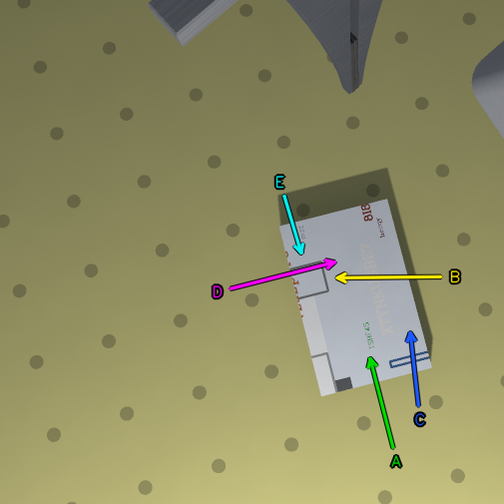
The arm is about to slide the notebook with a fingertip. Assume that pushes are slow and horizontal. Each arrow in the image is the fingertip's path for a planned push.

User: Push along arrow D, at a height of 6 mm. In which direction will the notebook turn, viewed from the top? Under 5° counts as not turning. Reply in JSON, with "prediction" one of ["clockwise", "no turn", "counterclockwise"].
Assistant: {"prediction": "clockwise"}
